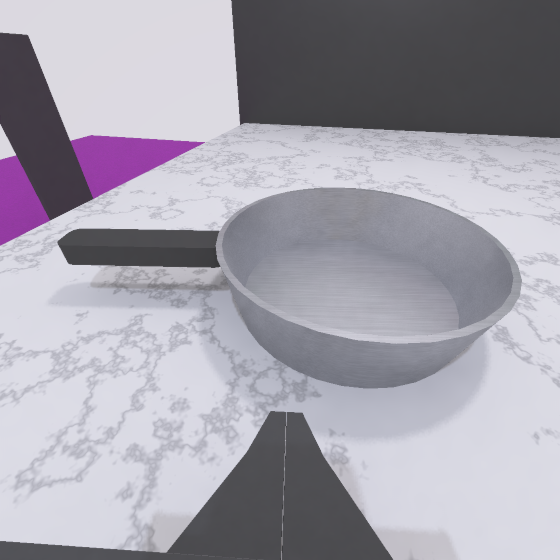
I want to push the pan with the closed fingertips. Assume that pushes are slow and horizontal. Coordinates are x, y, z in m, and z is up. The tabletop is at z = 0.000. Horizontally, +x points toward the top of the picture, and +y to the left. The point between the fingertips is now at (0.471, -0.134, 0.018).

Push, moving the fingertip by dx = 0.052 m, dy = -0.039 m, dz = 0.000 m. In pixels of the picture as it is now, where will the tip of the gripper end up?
(357, 323)

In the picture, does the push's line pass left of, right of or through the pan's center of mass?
Right of it

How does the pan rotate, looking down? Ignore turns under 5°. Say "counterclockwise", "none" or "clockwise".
counterclockwise
